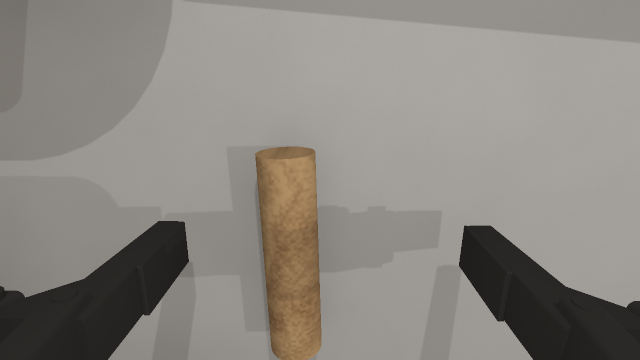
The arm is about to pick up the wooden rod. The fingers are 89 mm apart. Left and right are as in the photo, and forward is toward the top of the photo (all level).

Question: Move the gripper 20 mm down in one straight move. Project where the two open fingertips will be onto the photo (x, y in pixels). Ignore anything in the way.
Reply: (206, 217) and (441, 221)

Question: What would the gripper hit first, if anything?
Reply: The table
